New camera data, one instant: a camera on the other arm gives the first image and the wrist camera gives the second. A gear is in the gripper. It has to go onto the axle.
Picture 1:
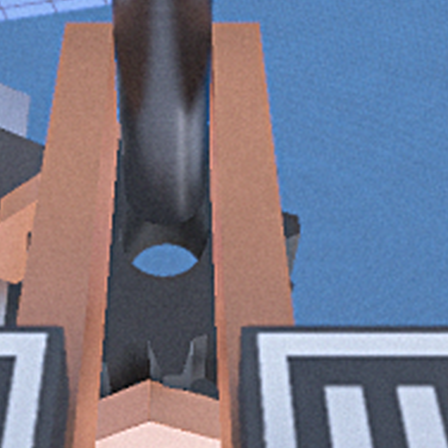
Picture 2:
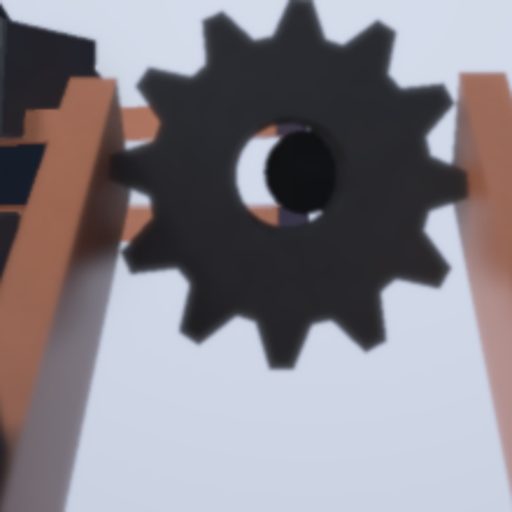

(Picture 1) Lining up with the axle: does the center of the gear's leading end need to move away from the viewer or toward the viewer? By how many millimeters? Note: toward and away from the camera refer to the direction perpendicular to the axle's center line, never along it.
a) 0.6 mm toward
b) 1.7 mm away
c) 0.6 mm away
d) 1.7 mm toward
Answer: b

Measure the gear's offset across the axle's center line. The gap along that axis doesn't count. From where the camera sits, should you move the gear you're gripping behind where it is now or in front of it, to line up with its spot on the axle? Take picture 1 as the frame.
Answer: Behind

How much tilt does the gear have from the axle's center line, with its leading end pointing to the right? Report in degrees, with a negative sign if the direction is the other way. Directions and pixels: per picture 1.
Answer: 0

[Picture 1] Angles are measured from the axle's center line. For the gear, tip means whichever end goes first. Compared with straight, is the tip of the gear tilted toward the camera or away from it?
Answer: The tip is tilted 4° toward the camera.

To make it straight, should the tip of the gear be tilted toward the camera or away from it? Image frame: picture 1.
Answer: The tip should be tilted 4° away from the camera.

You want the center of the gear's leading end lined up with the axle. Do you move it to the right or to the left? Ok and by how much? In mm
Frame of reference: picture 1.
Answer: 0.3 mm right
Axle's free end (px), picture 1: [165, 187]
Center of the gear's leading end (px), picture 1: [164, 232]
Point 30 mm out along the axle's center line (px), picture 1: [167, 297]
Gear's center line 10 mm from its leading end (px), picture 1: [165, 264]
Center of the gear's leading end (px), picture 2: [287, 174]
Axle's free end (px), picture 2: [304, 171]
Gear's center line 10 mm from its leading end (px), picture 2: [289, 175]
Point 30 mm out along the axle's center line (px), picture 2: [294, 174]
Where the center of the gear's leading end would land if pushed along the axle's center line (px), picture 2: [290, 174]
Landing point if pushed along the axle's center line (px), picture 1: [163, 200]
